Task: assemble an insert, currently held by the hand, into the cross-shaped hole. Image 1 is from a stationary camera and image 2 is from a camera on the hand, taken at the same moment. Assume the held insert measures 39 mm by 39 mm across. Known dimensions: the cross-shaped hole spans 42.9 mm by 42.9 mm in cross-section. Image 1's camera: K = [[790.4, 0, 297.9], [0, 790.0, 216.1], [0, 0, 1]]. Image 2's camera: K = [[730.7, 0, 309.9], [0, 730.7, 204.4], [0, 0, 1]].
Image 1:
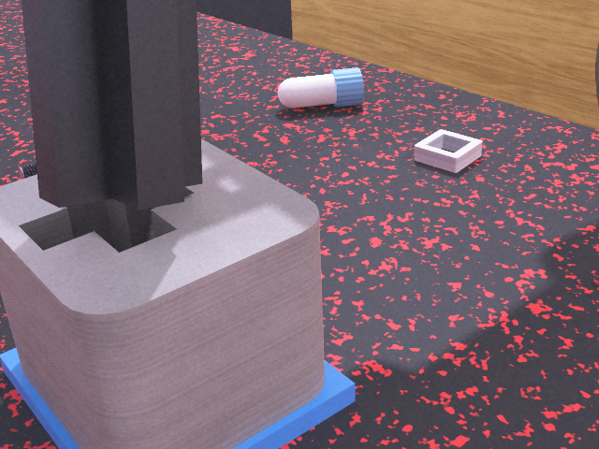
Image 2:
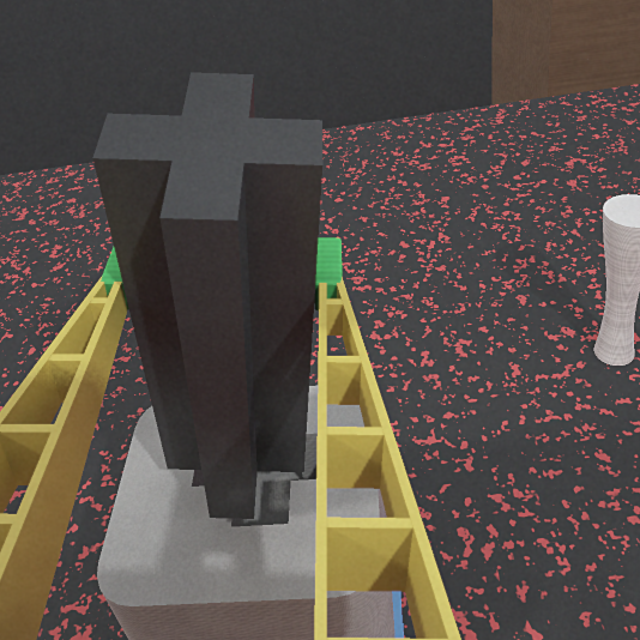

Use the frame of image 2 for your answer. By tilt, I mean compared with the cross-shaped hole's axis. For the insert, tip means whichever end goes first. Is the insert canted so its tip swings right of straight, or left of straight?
Left

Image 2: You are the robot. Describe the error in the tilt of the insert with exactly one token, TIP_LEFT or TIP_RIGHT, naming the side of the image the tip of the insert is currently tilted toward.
TIP_LEFT

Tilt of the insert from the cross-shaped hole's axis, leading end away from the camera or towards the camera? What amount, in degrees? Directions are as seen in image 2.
away, 13.5°
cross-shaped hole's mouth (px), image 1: (108, 208)
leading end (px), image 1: (123, 190)
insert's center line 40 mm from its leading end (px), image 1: (113, 28)
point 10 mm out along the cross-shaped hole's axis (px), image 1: (102, 174)
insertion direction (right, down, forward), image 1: [0.04, 0.86, 0.50]
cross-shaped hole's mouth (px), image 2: (265, 458)
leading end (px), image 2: (237, 450)
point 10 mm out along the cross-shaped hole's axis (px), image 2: (259, 437)
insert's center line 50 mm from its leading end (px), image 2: (229, 355)
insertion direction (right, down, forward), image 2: [0.13, 0.82, 0.56]
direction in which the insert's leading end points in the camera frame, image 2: [-0.03, 0.70, 0.71]
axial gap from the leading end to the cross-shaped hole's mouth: 7.4 mm
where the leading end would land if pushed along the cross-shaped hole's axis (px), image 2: (242, 466)
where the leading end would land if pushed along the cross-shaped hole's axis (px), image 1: (128, 215)

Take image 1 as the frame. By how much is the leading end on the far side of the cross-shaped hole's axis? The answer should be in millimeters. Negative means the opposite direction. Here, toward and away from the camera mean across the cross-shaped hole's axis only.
-5.6
